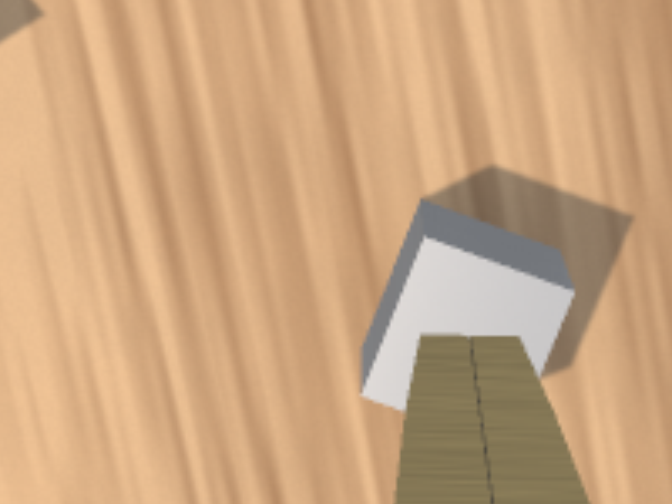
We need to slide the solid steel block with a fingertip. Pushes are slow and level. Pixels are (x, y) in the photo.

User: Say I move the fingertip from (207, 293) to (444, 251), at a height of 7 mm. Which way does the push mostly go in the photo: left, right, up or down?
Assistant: right

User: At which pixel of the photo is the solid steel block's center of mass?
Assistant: (463, 320)

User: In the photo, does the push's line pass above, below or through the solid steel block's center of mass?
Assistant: Above it

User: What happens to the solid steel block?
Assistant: It slides, and turns clockwise by about 25° (seen from above).
